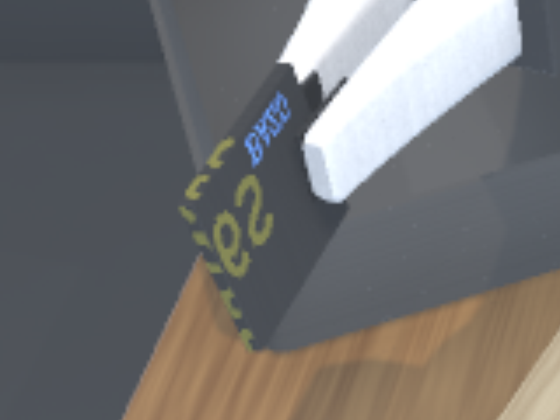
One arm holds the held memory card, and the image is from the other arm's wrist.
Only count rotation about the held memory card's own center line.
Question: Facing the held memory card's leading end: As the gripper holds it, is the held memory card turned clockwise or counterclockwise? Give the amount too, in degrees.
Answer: 8 degrees counterclockwise
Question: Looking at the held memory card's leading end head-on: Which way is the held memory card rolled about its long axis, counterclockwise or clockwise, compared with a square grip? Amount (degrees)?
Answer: 8 degrees counterclockwise
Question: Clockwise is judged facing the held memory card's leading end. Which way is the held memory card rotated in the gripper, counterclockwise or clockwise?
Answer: counterclockwise
